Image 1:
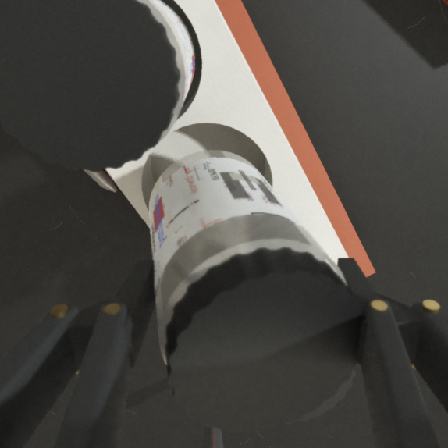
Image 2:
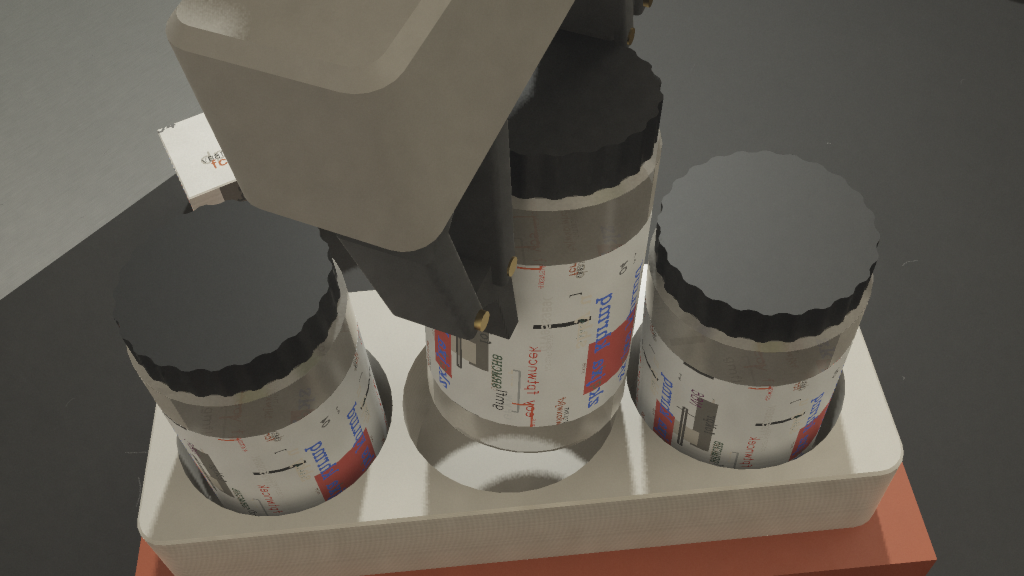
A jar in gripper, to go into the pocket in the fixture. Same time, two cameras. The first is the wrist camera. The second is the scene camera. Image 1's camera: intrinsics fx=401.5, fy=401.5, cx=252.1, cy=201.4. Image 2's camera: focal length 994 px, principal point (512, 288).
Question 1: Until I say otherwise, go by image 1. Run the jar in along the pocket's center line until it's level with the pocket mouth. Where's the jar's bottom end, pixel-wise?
(210, 197)

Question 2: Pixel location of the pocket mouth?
(208, 187)

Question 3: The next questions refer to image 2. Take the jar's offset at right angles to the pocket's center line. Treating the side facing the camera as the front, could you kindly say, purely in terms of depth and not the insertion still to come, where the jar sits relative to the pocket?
In front of it

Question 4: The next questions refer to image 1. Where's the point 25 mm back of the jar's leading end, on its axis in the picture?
(219, 228)

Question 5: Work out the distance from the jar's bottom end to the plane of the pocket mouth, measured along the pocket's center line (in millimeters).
11.6 mm

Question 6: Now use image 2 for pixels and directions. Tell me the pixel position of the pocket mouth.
(509, 393)

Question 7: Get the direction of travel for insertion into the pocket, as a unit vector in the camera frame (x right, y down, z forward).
[0.05, 0.61, 0.79]

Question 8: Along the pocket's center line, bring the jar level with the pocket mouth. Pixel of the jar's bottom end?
(527, 397)

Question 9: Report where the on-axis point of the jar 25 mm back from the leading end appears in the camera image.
(529, 321)

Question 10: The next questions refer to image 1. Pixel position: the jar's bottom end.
(210, 206)

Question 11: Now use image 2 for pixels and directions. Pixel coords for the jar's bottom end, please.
(526, 377)

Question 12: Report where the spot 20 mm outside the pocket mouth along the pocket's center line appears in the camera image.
(506, 359)

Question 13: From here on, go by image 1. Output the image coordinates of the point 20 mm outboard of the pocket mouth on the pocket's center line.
(207, 202)

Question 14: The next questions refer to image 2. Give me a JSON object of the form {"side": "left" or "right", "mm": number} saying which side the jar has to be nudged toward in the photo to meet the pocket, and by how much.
{"side": "left", "mm": 5.6}

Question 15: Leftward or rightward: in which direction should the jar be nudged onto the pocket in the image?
Leftward

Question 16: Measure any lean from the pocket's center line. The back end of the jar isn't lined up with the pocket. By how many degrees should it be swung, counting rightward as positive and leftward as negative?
-5°

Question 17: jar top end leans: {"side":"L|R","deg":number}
{"side":"R","deg":5}

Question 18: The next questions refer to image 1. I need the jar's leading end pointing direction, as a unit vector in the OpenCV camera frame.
[-0.26, -0.39, 0.88]

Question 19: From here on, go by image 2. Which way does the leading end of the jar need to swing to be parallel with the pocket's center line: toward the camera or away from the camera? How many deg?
Away, 9°
